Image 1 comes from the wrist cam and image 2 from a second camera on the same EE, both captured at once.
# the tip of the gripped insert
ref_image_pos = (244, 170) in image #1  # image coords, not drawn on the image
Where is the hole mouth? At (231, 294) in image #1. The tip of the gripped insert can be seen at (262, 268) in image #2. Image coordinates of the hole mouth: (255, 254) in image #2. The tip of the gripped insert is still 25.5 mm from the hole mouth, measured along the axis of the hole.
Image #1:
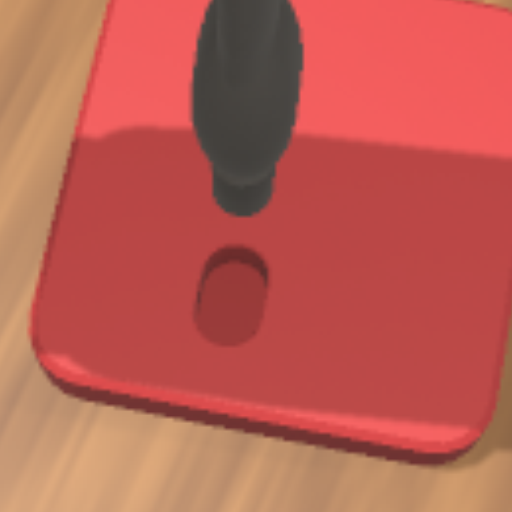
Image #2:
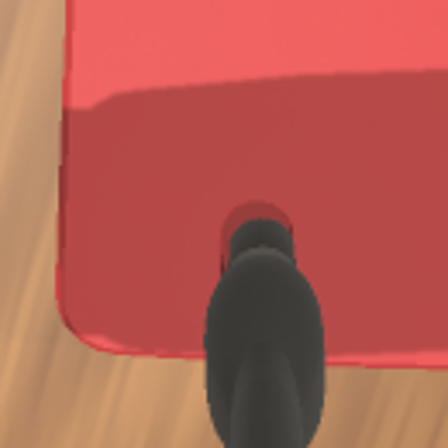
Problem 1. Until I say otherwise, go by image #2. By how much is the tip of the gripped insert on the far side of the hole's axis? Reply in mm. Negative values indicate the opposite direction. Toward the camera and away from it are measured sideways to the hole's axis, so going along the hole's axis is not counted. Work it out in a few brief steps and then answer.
Image #2: tip at (262, 268), hole at (255, 254)
Image #1: tip at (244, 170), hole at (231, 294)
Let g be the gap along the axis, d the offset away from image #2's camera, and s the offset to the right in image #2
s ≈ 0.7 mm
In image #2 it looks 1.4 mm out along the axis: 0.3 g + 0.95 d - 0.01 s = 1.4
In image #1 it looks 13.4 mm out along the axis: 0.28 g - 0.95 d - 0.12 s = 13.4
Solving: g = 25.7 mm, d = -6.6 mm
Final answer: -6.6

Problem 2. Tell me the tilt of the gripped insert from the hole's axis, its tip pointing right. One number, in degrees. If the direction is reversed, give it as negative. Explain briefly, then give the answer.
Tip at (262, 268)
30 mm back along its center line: (265, 380)
If it were straight, that would be at (265, 380)
The difference has a component of 0.0 px left
At about 12.21 px/mm, that's 0.0 / 12.21 = 0.0 mm
Its back end leans asin(0.0 / 30) = 0° that way
Final answer: 0

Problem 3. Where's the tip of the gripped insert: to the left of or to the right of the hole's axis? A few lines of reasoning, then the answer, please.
Tip at (262, 268), hole at (255, 254)
Gap along the axis ≈ 25.5 mm
Pushed straight in, it lands at (260, 200)
Its miss has a component of 5.6 px right
Scale that way ≈ 8.55 px/mm
Offset = 5.6 / 8.55 = 0.7 mm
Final answer: right

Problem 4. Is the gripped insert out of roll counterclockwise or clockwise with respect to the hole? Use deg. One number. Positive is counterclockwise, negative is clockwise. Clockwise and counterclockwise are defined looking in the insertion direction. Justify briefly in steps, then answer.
Across its tip, its midline runs from (231, 269) to (293, 267)
Matched to the hole, that would run from (231, 266) to (293, 269)
So it's rolled about 5° counterclockwise
Final answer: 5
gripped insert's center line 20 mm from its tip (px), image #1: (246, 99)
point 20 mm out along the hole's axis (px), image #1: (231, 243)
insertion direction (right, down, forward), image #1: [-0.09, 0.29, 0.95]
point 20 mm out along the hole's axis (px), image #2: (256, 311)
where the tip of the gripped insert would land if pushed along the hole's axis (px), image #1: (243, 242)
